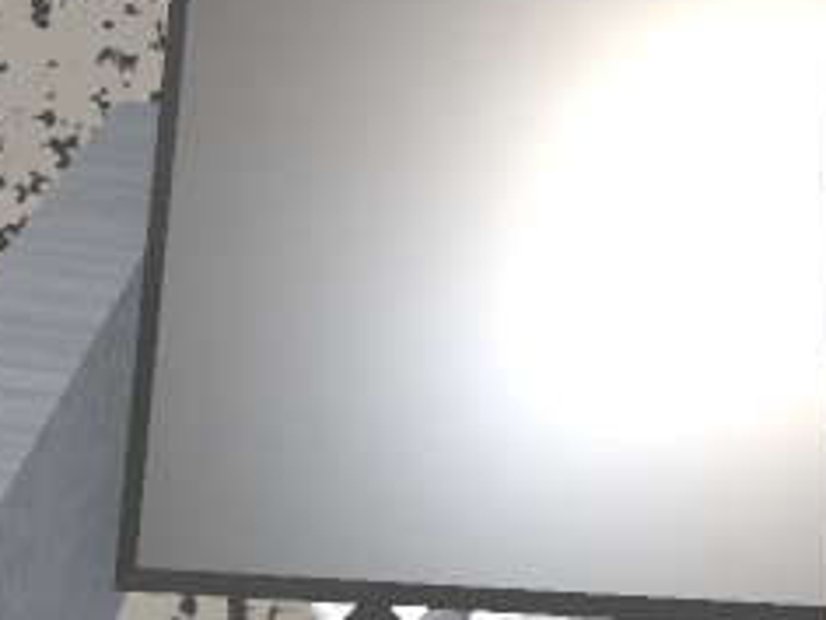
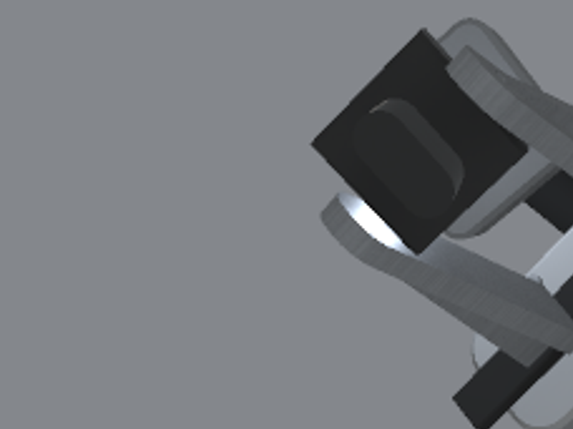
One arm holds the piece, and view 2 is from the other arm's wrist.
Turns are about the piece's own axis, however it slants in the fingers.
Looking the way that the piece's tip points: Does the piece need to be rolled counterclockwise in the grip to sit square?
no
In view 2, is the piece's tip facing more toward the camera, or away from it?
toward
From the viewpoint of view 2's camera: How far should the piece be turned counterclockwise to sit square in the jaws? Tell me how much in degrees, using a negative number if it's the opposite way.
4
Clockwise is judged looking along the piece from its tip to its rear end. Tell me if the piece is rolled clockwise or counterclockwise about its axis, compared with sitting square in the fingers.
clockwise
